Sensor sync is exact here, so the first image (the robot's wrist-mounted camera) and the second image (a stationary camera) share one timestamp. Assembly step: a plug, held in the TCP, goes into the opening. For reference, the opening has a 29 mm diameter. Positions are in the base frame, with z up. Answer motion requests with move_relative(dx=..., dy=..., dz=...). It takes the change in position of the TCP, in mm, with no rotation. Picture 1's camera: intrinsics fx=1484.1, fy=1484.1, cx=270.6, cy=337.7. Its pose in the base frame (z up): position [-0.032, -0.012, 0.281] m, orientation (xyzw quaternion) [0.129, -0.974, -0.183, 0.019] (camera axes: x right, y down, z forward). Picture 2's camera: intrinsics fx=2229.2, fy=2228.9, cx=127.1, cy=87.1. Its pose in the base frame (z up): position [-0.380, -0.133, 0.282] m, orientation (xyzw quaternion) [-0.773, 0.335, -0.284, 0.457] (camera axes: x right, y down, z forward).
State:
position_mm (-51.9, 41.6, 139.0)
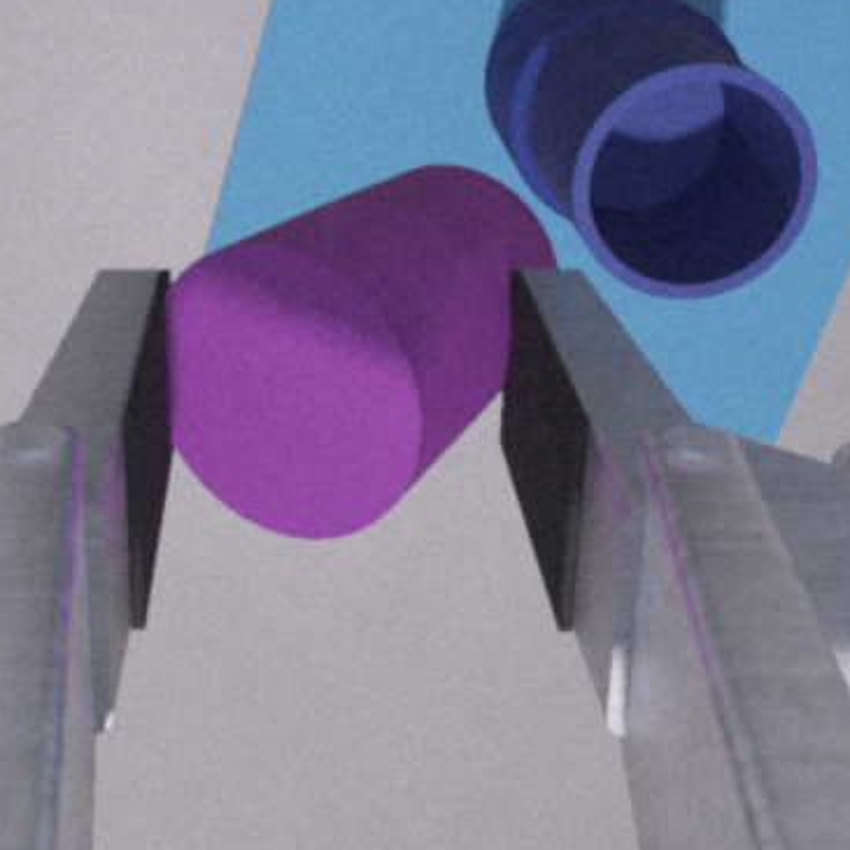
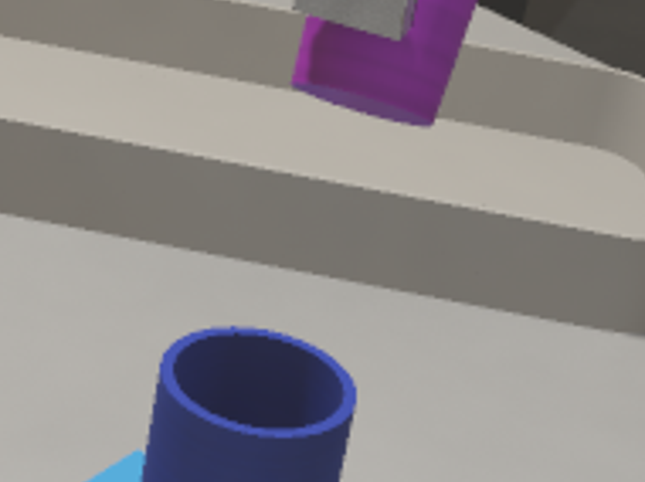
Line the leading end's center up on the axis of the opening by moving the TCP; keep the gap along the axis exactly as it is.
move_relative(dx=-35.6, dy=-10.0, dz=0.0)
